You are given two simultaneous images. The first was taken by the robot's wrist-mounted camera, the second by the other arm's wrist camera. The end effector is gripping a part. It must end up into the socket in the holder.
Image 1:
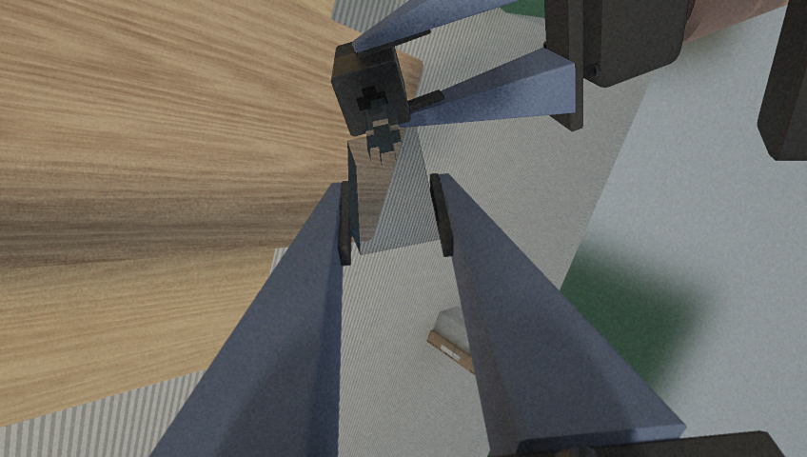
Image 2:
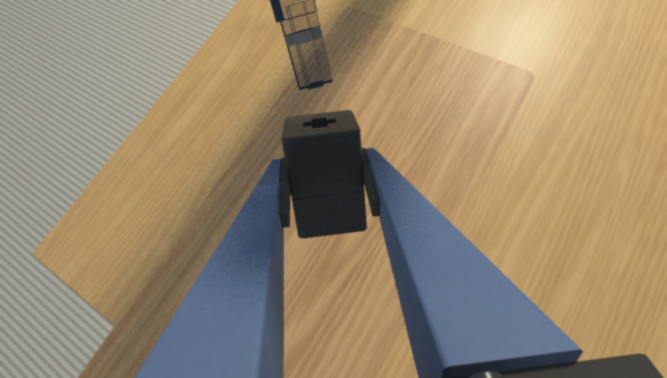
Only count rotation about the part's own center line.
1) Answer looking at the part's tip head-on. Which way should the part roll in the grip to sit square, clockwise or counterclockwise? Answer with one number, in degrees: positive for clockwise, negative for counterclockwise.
-8

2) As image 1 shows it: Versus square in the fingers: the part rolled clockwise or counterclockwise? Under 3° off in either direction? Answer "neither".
counterclockwise

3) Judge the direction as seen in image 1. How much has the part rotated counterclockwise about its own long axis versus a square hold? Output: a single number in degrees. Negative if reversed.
8

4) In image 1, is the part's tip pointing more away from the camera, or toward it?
away

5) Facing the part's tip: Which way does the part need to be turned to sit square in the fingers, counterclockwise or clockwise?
counterclockwise
